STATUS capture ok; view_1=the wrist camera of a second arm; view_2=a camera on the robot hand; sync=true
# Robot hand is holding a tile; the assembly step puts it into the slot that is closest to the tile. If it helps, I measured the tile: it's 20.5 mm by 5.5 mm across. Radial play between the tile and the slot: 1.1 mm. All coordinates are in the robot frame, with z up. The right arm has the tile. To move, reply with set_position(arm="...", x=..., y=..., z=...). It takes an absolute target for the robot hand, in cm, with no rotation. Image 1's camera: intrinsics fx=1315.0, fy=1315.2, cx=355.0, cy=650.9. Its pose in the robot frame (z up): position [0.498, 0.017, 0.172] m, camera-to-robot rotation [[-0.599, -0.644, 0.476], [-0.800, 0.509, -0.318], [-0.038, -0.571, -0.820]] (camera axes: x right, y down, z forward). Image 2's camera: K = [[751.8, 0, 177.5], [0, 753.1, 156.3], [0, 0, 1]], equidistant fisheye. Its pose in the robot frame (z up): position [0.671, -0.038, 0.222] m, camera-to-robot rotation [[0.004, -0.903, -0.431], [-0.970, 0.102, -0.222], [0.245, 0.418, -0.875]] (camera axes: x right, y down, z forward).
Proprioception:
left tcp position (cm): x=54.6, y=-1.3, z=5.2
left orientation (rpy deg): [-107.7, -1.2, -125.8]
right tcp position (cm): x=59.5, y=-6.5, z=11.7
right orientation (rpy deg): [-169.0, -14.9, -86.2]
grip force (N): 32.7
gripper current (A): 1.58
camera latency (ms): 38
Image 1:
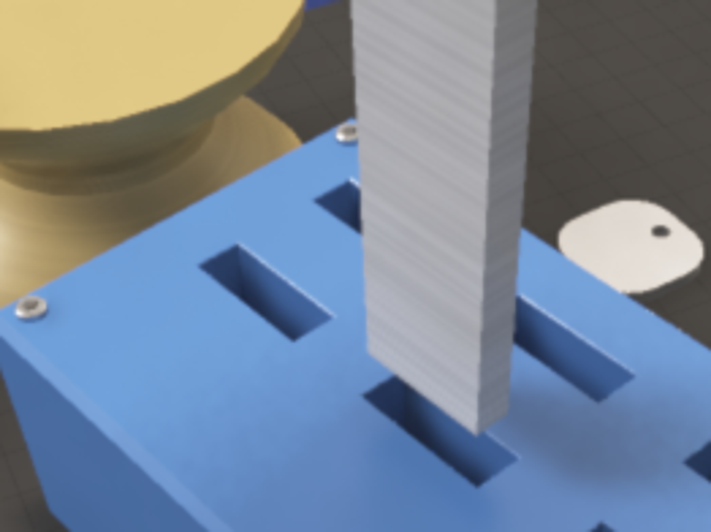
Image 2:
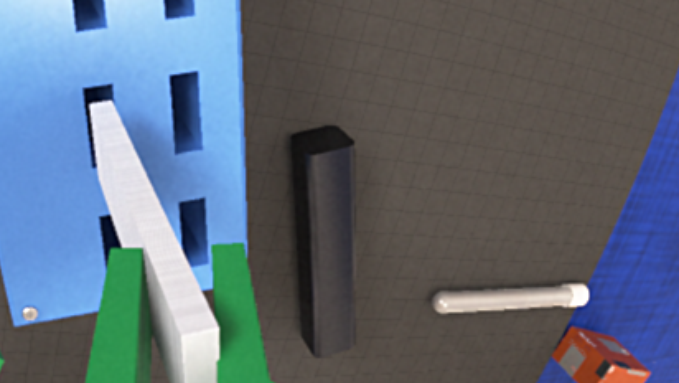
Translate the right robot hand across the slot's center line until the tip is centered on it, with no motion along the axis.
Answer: set_position(arm="right", x=59.5, y=-6.6, z=11.7)
